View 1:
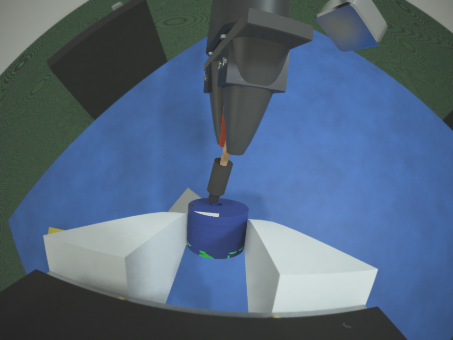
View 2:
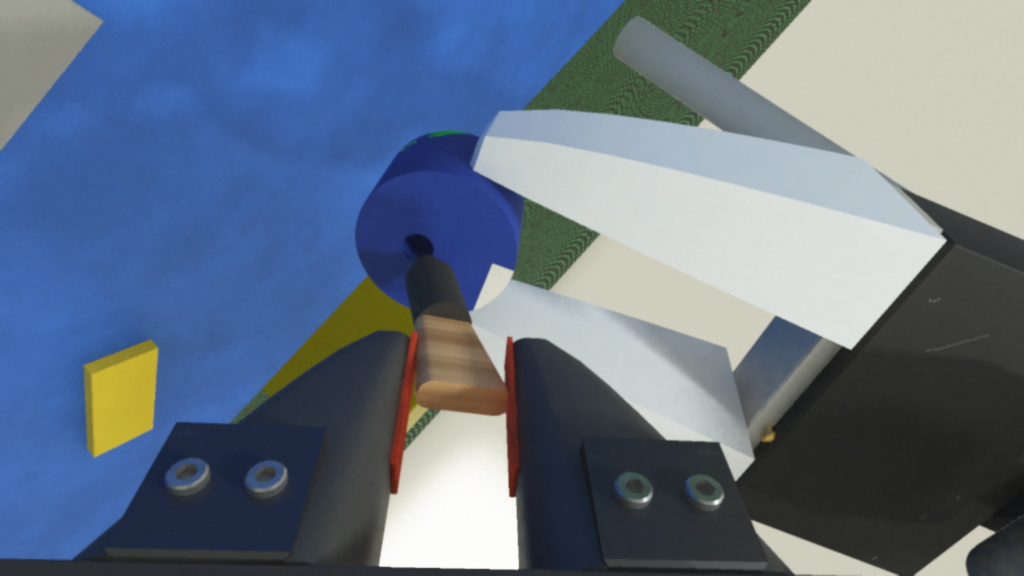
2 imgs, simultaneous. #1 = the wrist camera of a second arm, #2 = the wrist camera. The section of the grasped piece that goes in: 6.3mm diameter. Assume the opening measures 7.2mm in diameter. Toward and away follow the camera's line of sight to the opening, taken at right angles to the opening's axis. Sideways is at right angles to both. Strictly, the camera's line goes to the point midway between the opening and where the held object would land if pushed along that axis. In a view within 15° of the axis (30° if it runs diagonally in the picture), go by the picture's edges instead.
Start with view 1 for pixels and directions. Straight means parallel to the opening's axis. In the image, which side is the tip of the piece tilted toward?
Left
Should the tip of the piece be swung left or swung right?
It should be swung right.
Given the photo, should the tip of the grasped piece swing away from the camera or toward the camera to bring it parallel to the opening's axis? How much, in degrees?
17° toward
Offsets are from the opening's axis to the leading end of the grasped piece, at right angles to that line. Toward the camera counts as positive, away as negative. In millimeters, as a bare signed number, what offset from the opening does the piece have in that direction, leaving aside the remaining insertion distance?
3
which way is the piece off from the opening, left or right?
left
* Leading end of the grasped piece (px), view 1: (213, 200)
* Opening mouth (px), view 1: (216, 204)
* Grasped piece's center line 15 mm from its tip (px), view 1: (219, 178)
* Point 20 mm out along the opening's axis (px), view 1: (218, 171)
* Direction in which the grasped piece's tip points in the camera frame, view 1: [-0.25, 0.87, 0.41]
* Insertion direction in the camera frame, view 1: [-0.08, 0.99, 0.15]
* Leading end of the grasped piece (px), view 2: (426, 267)
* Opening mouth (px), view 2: (417, 248)
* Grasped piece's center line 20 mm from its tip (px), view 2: (439, 312)
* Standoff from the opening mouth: 3 mm
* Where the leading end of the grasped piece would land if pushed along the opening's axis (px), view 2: (429, 260)
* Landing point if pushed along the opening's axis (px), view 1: (212, 205)
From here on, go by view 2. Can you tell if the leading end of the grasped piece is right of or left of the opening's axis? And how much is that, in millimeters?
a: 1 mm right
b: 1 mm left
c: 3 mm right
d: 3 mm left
c
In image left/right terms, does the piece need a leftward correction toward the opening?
Yes
